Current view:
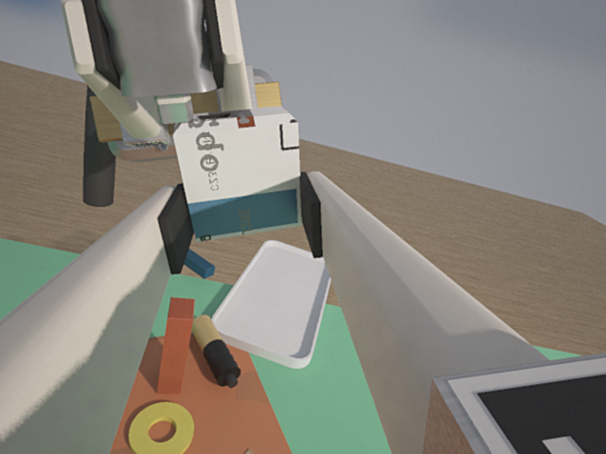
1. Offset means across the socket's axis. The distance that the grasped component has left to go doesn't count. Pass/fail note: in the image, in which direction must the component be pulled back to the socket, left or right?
Right
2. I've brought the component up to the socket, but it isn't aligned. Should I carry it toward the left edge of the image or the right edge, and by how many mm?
The right edge, 9.6 mm
